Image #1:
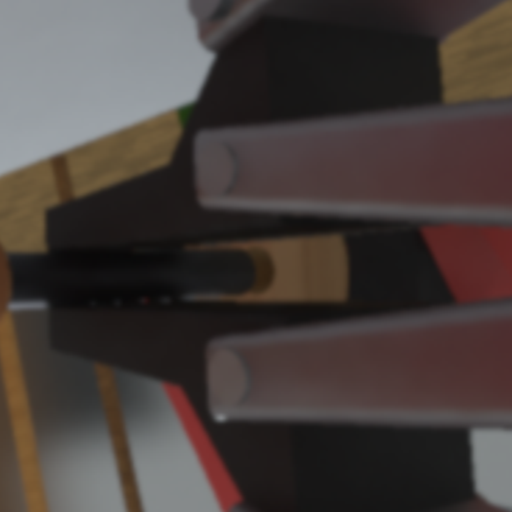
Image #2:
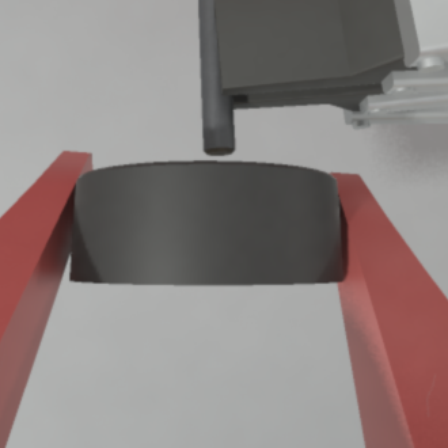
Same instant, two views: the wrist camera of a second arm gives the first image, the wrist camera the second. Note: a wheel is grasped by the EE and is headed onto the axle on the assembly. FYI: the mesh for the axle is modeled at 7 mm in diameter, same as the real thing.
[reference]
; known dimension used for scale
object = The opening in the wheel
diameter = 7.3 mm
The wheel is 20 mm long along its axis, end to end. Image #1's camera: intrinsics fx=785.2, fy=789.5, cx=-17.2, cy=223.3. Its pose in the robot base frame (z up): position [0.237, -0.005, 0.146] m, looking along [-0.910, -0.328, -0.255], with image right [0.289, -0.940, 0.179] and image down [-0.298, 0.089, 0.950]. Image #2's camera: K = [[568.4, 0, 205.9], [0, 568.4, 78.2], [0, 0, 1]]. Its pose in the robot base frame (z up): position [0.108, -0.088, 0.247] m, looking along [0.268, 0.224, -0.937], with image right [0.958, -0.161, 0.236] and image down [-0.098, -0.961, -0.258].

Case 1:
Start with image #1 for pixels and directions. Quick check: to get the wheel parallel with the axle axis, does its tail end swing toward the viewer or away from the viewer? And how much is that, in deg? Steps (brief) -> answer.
Leading end at x=255, y=270
10 mm back along its center line: x=301, y=268
If it were straight, that would be at x=303, y=268
The difference has a component of 1.9 px away from the viewer
At about 5.09 px/mm, that's 1.9 / 5.09 = 0.4 mm
Its tail end leans asin(0.4 / 10) = 2° that way, so its leading end points toward the viewer
Answer: toward, 2°

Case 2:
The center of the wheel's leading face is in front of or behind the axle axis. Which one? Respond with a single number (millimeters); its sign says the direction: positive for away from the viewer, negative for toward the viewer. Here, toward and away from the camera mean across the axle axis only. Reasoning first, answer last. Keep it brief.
Image #1: leading end at x=255, y=270, axle at x=242, y=271
Image #2: leading end at x=206, y=181, axle at x=219, y=153
Let g be the gap along the axis, d the offset away from image #1's camera, and s the offset downward in image #1
s ≈ -0.1 mm
In image #1 it looks 2.0 mm out along the axis: 0.72 g - 0.7 d = 2.0
In image #2 it looks -2.9 mm across the axis (right is positive): -1.0 d + 0.03 s = -2.9
Solving: g = 5.6 mm, d = 2.9 mm
Answer: +2.9

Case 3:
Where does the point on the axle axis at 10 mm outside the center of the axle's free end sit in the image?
x=291, y=269

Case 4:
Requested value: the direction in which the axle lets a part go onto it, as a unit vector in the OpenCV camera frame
[-0.90, 0.00, -0.44]

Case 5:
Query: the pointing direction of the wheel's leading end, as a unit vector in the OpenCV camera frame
[-0.88, 0.00, -0.47]

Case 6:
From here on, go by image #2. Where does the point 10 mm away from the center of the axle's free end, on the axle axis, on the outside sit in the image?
x=221, y=201

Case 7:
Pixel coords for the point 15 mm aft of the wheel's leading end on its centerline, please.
x=206, y=256

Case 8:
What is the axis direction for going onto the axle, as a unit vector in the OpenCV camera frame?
[-0.04, -0.95, 0.30]

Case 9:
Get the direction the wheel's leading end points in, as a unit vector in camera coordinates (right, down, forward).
[0.00, -0.95, 0.31]

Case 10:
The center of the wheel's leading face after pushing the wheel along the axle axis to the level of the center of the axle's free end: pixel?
x=205, y=154

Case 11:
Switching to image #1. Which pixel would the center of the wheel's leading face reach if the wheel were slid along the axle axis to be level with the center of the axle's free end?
x=227, y=271
